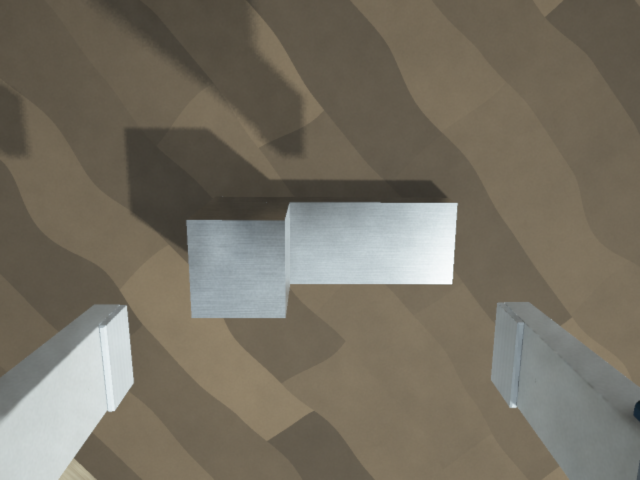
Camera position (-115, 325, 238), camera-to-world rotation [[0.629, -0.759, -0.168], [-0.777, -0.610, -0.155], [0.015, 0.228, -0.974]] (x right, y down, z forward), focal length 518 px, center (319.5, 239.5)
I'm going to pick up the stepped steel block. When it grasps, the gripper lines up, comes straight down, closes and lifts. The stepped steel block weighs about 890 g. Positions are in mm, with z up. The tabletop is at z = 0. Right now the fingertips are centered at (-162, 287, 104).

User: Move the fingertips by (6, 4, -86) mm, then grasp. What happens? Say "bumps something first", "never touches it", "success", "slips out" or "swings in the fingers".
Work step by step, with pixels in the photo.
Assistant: Open fingertips: (198, 246) and (429, 245)
Their height above the table: 18 mm
Way in: clear.
The fingers overlap it by 39 mm from their tips.
Width at the pads: 34 mm
Once gripped, the pads press on it head-on.
Weight: about 890 g
Center of mass: (294, 246), 20 mm horizontally from the middle of where it's gripped
The pads can hold that.
Answer: success
